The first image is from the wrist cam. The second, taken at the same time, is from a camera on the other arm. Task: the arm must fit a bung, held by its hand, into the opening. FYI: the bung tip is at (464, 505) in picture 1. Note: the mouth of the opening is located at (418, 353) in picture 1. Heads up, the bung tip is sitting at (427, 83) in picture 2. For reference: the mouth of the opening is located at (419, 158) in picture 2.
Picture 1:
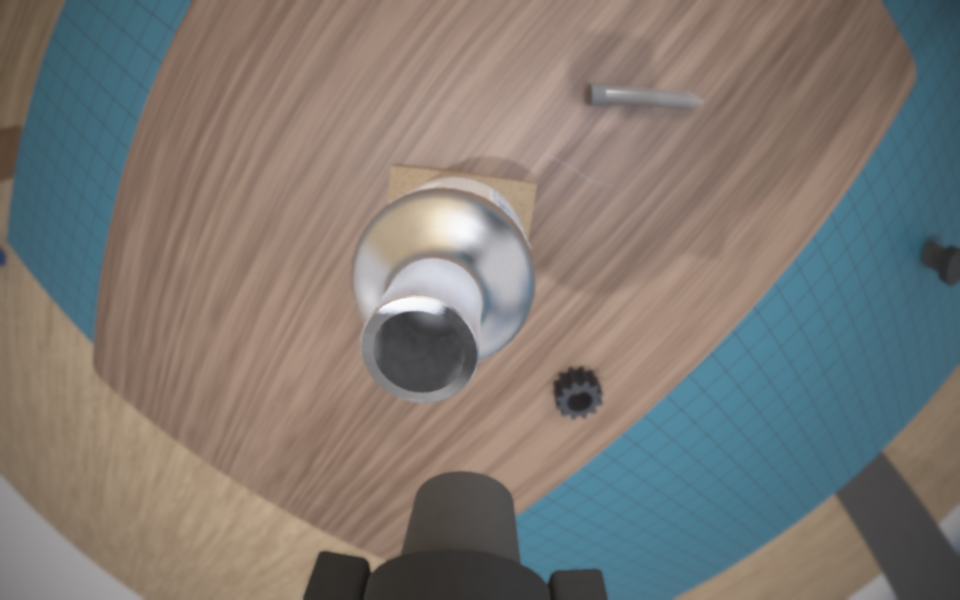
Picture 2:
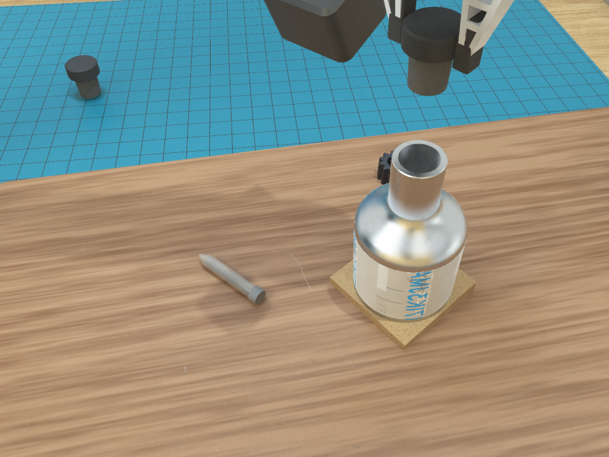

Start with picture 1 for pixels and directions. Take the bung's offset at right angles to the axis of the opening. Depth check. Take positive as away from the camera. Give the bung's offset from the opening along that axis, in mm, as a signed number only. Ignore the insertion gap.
+15.1
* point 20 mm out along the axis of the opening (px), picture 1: (401, 405)
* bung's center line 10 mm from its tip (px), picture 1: (461, 548)
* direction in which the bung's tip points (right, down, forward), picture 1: [0.02, -0.35, 0.94]
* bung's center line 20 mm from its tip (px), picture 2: (432, 45)
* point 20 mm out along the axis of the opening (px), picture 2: (424, 125)
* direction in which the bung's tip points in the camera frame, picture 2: [0.06, 0.63, 0.77]
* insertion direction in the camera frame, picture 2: [0.06, 0.63, 0.78]
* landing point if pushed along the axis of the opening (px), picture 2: (420, 129)
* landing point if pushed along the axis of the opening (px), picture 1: (469, 419)
